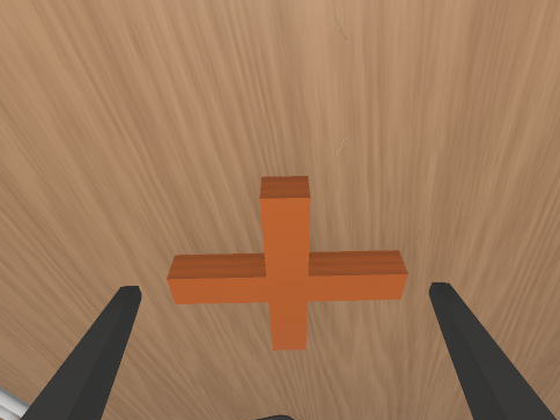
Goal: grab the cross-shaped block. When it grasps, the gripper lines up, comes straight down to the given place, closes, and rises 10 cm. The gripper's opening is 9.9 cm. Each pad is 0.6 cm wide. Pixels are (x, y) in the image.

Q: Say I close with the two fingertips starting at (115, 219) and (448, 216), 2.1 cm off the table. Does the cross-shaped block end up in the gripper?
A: No.
